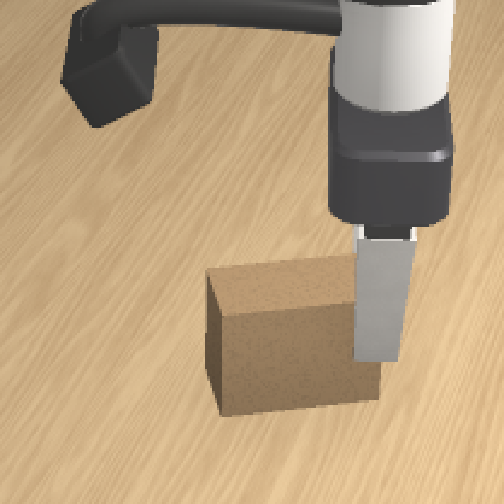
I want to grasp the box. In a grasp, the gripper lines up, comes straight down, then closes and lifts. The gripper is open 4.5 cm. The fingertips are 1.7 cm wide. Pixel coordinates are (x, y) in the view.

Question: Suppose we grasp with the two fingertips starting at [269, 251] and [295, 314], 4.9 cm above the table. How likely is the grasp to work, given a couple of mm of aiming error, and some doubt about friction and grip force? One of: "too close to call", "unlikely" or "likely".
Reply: too close to call
